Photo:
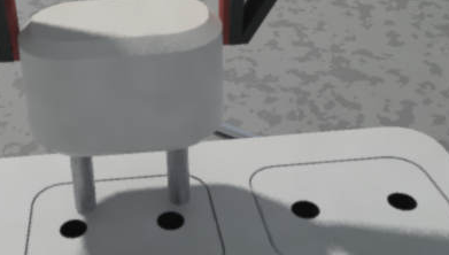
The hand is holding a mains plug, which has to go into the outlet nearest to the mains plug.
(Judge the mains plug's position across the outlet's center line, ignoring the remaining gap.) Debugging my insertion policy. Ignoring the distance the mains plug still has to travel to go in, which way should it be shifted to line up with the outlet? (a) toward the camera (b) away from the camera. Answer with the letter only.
a

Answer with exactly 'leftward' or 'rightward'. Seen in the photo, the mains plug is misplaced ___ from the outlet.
rightward

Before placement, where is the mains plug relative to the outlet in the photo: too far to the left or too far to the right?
It's too far to the right.

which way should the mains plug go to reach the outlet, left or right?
left
